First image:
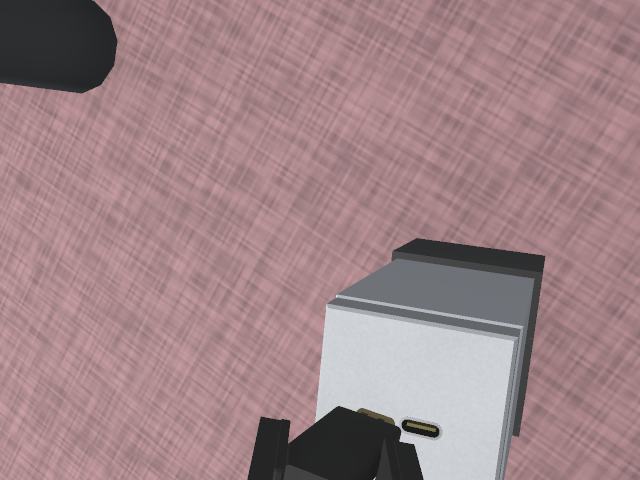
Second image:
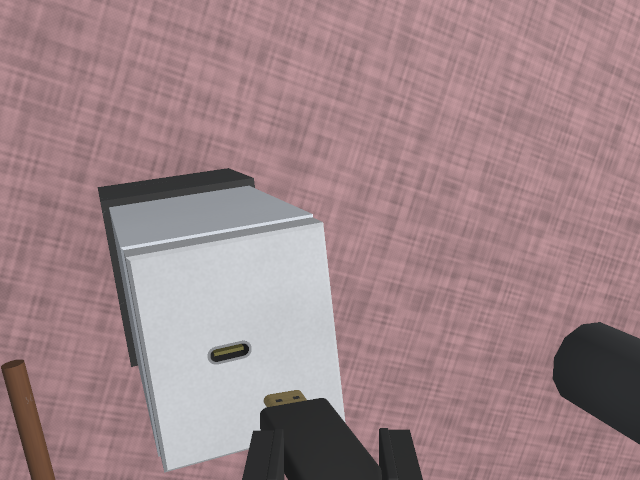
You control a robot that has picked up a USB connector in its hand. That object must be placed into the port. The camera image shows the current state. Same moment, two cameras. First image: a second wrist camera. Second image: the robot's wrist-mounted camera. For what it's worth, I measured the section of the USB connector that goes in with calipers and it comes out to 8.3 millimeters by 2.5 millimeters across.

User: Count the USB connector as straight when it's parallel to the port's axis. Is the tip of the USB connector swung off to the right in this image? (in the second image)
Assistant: No.
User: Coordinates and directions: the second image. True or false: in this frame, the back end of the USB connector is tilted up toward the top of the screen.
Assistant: False
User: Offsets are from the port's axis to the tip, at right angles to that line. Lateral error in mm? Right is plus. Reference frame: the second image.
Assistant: 8 mm
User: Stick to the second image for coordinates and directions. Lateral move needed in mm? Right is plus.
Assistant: -8 mm
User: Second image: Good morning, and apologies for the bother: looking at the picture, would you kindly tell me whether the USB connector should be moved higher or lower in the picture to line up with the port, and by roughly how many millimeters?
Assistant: Higher, by 5 mm
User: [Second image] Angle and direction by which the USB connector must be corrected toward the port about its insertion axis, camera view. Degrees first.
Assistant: 6° counterclockwise
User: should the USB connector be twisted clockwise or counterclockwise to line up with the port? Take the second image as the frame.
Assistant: counterclockwise
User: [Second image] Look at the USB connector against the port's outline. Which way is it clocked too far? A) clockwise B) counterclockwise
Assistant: A
